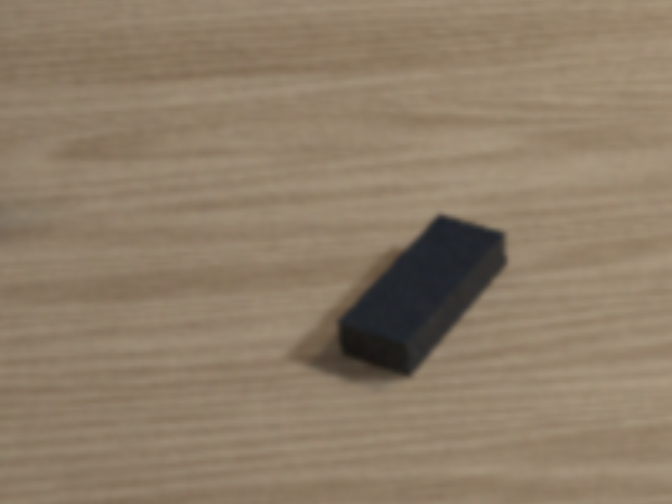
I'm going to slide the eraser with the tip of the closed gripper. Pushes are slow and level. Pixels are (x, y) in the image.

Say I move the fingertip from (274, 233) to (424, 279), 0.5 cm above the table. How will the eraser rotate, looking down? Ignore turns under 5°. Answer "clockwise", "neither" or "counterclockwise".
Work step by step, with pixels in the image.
In the image, it goes mostly right.
The center of mass is at (425, 291).
The push's line passes above the center of mass.
Pushing right, above the center of mass, turns it clockwise.
Answer: clockwise
